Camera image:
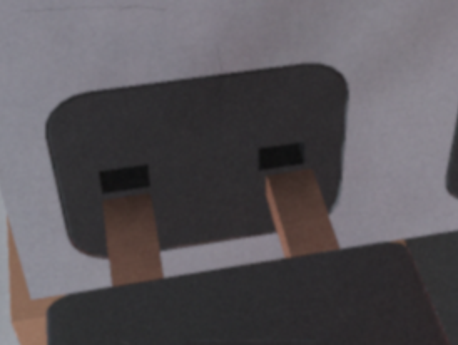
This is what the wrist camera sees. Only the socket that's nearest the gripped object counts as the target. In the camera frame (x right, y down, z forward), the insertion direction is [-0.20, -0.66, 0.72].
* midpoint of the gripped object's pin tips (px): (209, 192)
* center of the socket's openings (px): (204, 167)
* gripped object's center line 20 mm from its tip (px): (236, 310)
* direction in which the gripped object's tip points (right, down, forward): [-0.21, -0.66, 0.72]
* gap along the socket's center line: 4.7 mm
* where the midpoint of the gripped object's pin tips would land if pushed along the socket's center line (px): (203, 168)
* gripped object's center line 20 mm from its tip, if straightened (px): (236, 311)
